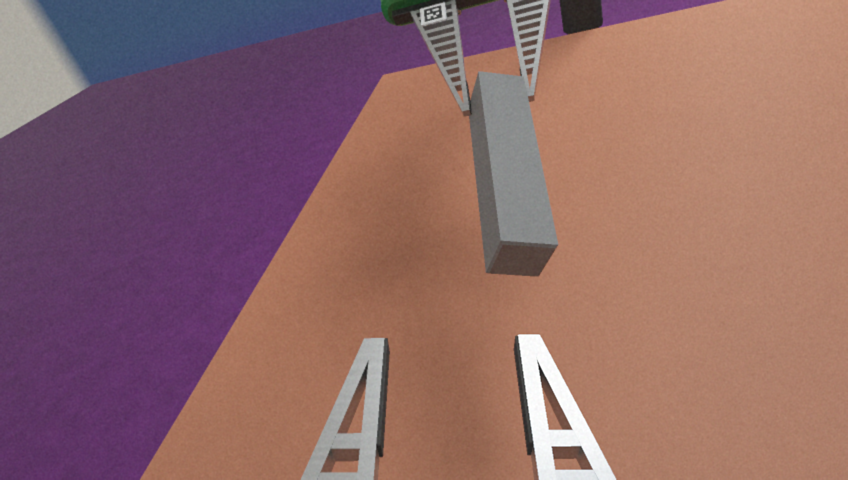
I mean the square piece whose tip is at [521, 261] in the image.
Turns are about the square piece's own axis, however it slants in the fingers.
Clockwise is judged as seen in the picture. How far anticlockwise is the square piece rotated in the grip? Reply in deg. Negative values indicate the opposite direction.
-24

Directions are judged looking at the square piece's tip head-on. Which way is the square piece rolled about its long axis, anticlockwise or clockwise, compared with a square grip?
clockwise

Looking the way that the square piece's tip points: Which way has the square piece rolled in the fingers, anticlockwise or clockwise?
anticlockwise
